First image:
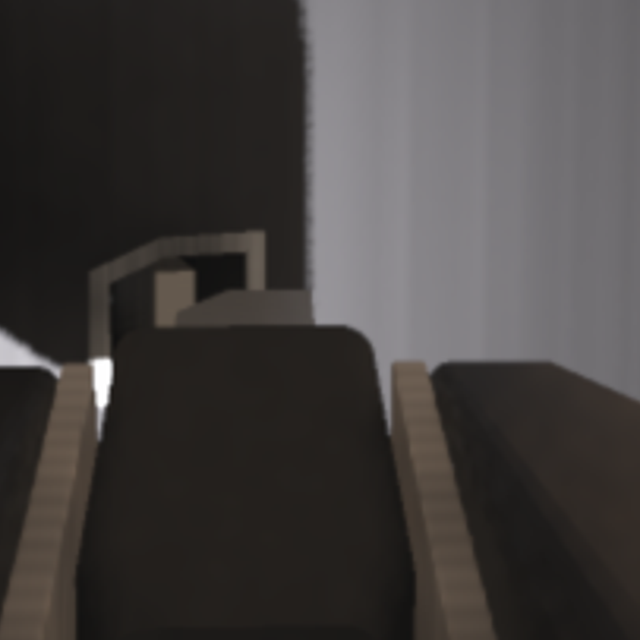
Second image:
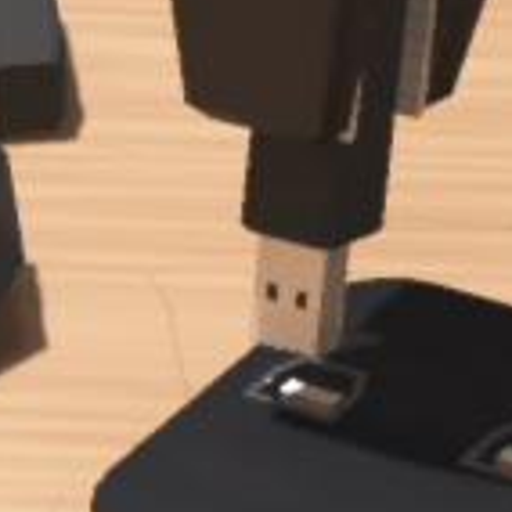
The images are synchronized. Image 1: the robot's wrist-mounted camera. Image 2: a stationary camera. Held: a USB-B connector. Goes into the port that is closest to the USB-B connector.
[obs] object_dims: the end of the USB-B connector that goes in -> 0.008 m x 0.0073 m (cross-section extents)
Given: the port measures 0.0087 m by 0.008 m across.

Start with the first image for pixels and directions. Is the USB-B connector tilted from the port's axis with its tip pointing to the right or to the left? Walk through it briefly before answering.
Tip at (244, 359)
30 mm back along its center line: (245, 570)
If it were straight, that would be at (428, 549)
The difference has a component of 176.8 px to the left
At about 22.7 px/mm, that's 176.8 / 22.7 = 7.8 mm
Its rear end leans asin(7.8 / 30) = 15° that way, so its tip points to the right
=> right

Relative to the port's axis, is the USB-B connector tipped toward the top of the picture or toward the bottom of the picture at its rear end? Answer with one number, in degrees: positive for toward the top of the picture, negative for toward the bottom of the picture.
-1

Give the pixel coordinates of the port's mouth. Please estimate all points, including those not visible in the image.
(178, 330)

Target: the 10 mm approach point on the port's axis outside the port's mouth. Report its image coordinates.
(223, 379)

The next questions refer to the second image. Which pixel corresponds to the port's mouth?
(311, 386)

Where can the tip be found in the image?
(299, 342)

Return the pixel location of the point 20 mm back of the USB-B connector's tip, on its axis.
(319, 154)

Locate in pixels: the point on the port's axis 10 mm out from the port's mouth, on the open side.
(310, 301)

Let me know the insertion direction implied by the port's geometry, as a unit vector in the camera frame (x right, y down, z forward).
[0.02, 0.94, 0.33]

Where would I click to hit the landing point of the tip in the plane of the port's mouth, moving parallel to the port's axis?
(300, 395)

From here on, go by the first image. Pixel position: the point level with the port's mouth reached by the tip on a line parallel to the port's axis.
(215, 330)

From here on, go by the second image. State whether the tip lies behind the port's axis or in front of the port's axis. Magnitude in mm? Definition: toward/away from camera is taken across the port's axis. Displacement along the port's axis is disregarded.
in front, 1.7 mm

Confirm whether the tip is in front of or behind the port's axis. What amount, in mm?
in front, 1.7 mm

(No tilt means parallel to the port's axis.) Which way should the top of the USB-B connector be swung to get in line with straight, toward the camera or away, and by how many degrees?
Toward the camera, 13°

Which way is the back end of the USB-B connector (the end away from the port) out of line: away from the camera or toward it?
Away from the camera
